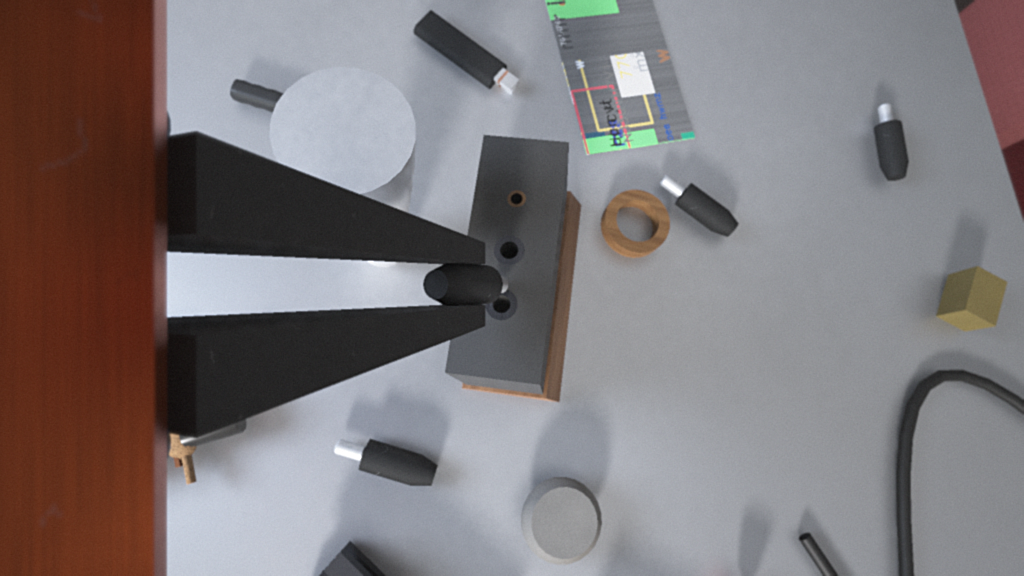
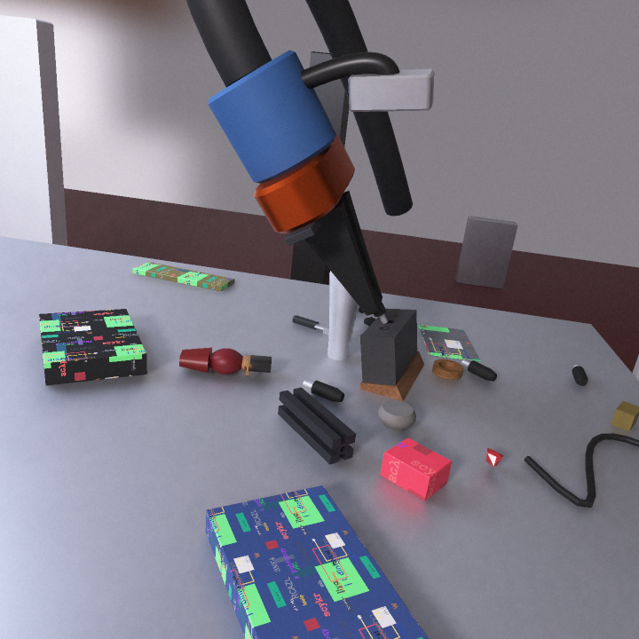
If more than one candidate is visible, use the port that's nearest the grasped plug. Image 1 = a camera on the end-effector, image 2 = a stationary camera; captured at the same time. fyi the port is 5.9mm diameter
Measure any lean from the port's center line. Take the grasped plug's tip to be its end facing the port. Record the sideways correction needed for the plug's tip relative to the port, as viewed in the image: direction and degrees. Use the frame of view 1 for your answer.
Left, 21°

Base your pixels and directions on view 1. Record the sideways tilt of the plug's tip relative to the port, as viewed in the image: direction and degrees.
Right, 21°

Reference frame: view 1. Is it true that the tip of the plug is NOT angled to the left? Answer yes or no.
yes

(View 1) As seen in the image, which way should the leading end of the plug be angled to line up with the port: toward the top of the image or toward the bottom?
bottom

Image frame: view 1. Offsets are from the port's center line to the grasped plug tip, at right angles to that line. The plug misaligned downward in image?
No
